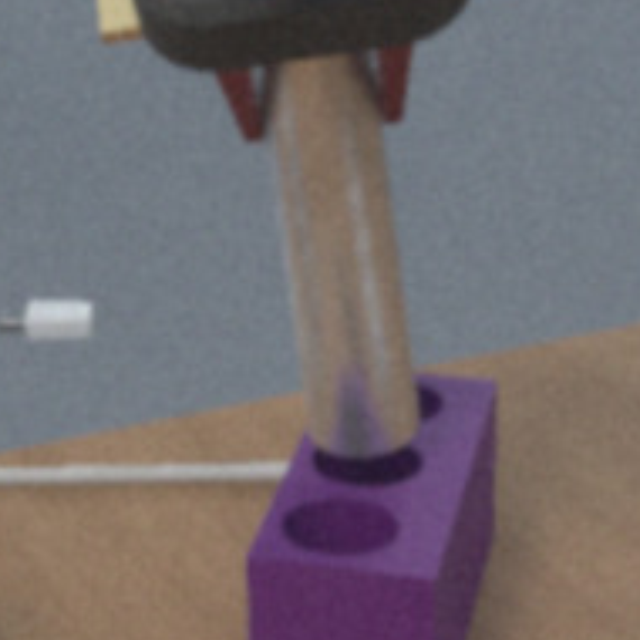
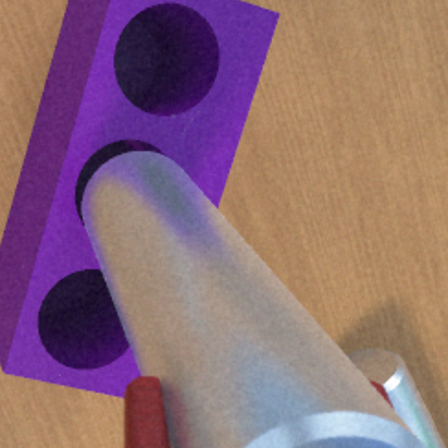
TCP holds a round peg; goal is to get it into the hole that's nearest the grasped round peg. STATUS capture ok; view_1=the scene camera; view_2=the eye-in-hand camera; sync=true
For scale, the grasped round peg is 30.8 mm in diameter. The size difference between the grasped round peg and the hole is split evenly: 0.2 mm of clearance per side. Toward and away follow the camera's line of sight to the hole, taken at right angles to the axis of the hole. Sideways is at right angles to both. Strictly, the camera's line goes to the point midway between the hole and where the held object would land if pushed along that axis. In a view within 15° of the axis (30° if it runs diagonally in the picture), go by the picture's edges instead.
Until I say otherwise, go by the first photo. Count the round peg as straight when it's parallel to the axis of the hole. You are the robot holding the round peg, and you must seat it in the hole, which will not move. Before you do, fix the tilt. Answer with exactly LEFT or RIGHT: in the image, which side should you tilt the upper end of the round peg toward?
RIGHT
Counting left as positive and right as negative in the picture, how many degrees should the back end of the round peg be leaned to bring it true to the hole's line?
-6°
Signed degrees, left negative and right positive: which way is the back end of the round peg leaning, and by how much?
-6°
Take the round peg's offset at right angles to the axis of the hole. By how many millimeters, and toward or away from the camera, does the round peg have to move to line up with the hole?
1.0 mm away from the camera.
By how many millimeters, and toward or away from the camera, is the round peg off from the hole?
1.0 mm toward the camera.
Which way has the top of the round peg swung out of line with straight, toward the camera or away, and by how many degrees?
Toward the camera, 9°
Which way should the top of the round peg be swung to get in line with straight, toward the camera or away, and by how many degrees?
Away from the camera, 9°
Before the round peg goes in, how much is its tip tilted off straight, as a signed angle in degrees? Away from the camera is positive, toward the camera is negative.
+9°
